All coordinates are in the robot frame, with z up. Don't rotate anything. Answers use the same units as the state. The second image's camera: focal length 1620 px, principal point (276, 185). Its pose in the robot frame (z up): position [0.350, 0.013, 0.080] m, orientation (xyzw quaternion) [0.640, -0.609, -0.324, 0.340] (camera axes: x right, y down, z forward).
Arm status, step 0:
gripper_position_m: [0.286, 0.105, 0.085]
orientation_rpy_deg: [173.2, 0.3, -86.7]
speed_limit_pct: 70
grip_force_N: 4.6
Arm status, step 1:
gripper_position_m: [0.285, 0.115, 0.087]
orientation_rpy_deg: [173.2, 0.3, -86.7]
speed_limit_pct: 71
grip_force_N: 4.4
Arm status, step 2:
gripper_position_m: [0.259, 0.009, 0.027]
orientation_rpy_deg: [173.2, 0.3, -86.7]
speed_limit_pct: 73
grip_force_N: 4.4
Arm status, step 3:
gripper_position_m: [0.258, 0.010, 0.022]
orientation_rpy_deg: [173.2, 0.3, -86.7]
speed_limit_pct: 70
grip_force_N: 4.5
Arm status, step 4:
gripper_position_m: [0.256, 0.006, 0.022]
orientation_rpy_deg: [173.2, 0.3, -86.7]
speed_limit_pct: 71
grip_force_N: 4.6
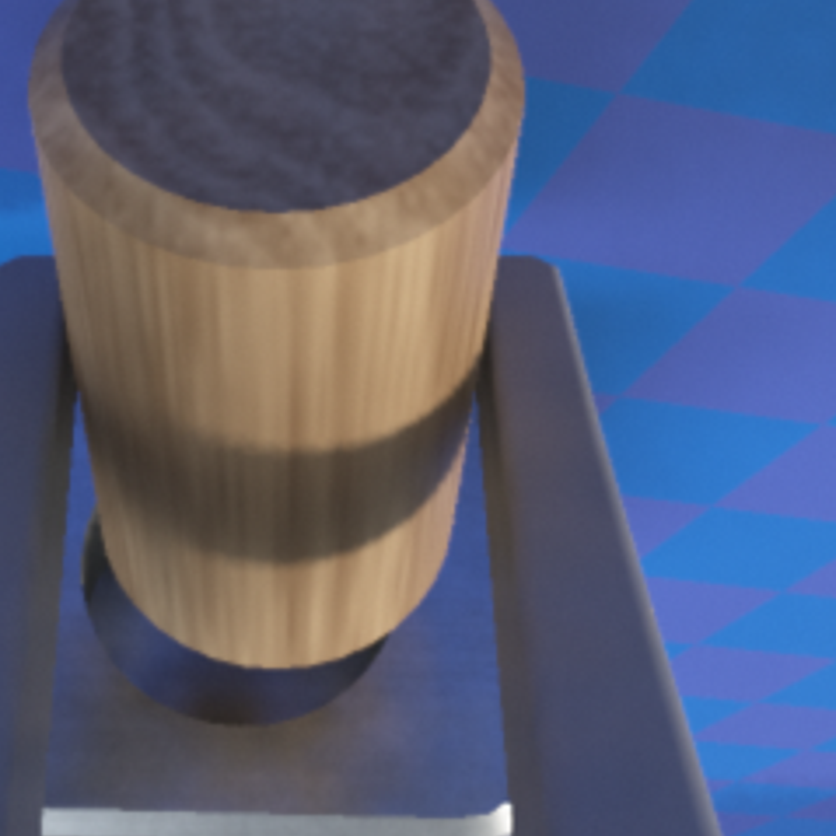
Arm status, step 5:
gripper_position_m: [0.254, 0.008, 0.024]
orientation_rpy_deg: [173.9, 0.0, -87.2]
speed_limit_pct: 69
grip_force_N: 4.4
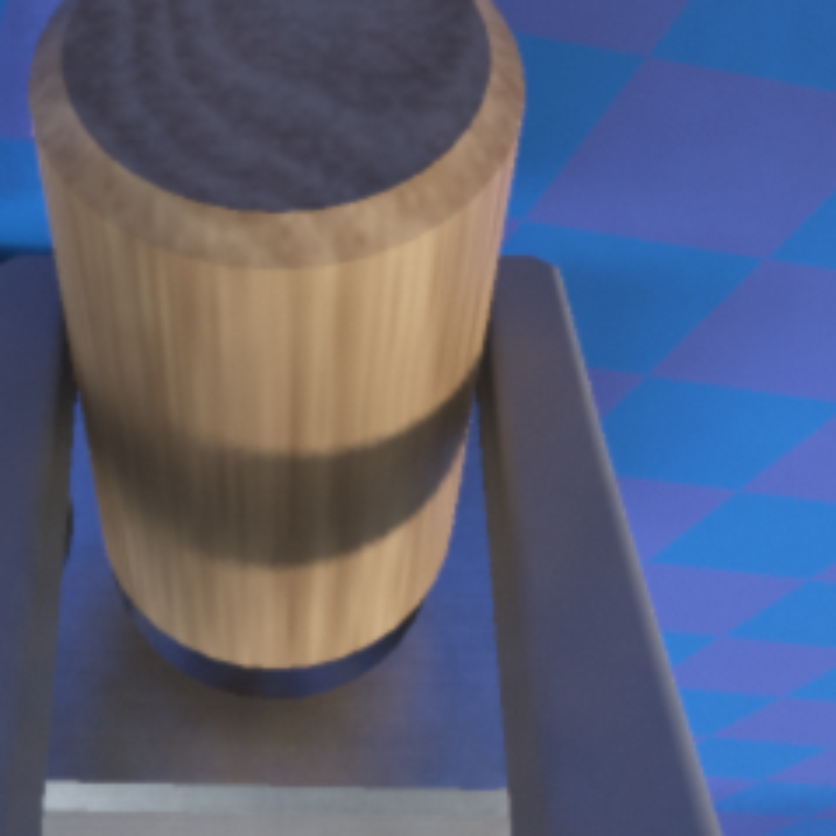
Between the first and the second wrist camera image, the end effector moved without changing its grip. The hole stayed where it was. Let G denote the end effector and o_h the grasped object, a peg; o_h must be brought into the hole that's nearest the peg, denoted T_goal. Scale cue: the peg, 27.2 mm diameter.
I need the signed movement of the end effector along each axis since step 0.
[-0.032, -0.097, -0.061]
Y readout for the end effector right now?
0.008 m
